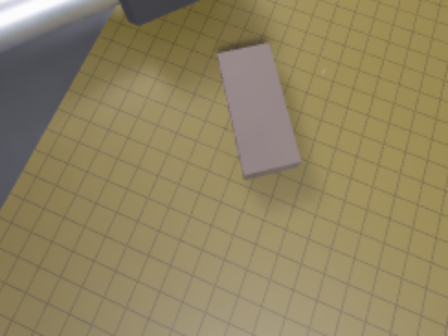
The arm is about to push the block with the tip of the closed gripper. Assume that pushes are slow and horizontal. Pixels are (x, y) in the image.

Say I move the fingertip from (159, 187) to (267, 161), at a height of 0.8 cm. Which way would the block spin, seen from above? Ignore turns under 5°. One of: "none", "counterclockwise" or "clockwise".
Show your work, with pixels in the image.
In the image, it goes mostly right.
The center of mass is at (256, 109).
The push's line passes below the center of mass.
Pushing right, below the center of mass, turns it counterclockwise.
Answer: counterclockwise
